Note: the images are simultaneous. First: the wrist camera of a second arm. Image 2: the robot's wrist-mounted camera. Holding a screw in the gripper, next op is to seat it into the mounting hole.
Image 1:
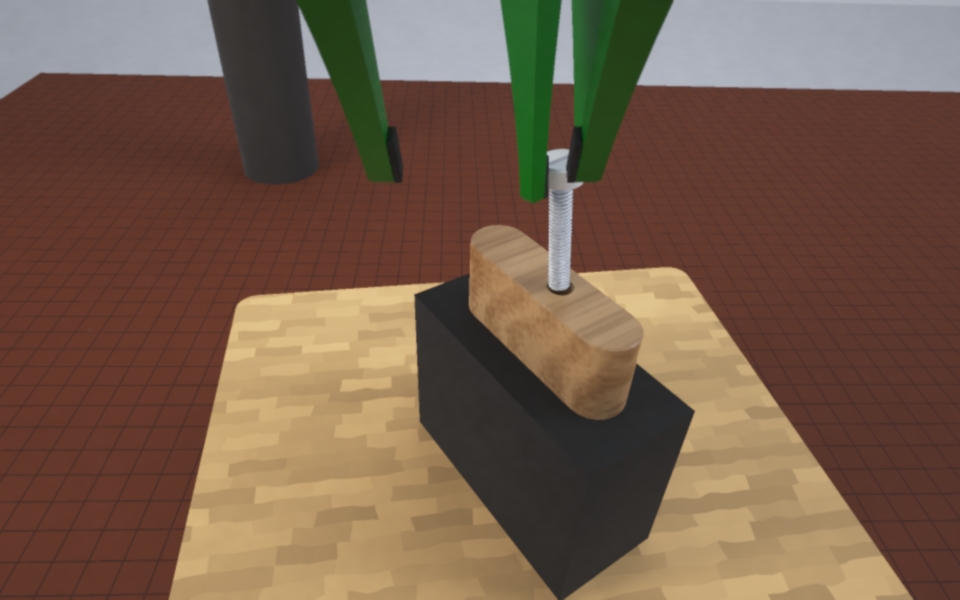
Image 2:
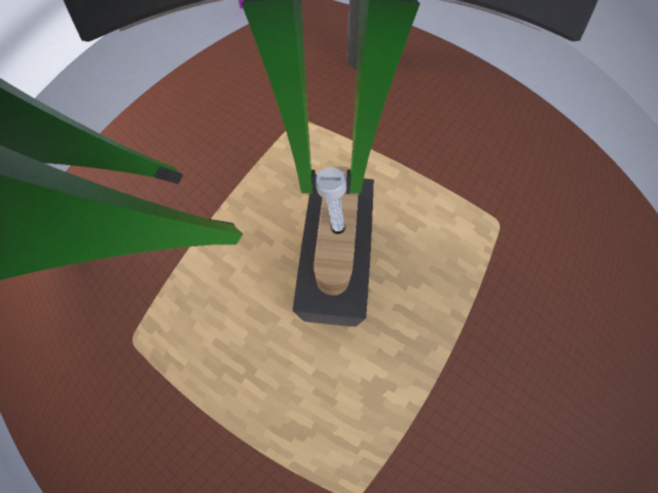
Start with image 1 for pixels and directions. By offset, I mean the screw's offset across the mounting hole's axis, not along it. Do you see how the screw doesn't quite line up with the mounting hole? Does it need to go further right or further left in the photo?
It needs to go further right.
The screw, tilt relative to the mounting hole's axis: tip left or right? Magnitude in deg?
Right, 5 deg
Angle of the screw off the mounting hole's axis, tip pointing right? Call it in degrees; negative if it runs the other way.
5
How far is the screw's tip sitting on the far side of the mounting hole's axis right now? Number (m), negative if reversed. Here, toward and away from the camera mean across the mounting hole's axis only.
0.001
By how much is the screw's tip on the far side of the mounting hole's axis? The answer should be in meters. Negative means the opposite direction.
0.001
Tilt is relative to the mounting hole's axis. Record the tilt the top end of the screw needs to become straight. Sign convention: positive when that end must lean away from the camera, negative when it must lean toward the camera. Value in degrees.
3°
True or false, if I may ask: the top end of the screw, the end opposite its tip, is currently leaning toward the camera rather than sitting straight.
True
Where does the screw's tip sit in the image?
[559, 284]
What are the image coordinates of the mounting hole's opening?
[560, 286]
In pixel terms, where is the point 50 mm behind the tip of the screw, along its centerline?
[561, 163]
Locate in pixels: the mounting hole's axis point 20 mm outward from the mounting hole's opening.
[567, 241]
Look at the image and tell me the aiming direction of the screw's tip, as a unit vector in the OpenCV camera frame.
[0.07, 0.76, 0.65]
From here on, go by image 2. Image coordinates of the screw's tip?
[337, 225]
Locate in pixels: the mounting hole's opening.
[337, 227]
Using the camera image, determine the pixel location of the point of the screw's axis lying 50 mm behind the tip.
[330, 180]
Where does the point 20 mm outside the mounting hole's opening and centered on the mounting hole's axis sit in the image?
[338, 213]
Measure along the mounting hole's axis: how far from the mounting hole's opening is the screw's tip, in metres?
0.001 m
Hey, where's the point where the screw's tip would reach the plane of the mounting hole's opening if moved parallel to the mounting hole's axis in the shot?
[337, 226]
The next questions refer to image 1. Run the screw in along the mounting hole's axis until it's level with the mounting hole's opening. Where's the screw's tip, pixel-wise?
[558, 285]
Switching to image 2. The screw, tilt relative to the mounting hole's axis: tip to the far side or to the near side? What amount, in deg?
Near side, 2 deg
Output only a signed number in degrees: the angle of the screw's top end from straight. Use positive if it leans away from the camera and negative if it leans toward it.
2
